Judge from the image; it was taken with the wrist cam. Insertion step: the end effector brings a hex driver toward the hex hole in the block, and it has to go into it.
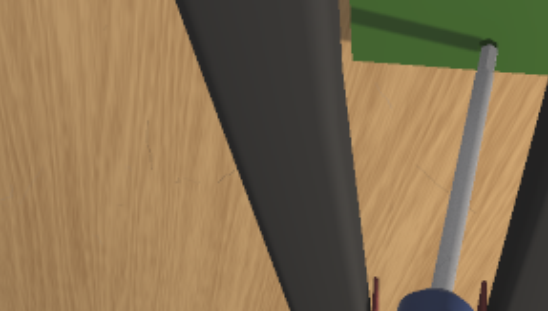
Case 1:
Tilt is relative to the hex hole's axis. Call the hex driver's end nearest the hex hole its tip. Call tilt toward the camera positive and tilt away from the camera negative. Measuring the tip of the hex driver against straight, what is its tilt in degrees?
-4°
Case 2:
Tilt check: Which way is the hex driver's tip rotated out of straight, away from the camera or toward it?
The tip is rotated 4° away from the camera.
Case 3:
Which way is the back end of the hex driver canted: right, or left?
It's canted left.
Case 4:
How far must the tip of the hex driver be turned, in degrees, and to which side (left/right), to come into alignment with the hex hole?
5 degrees, left
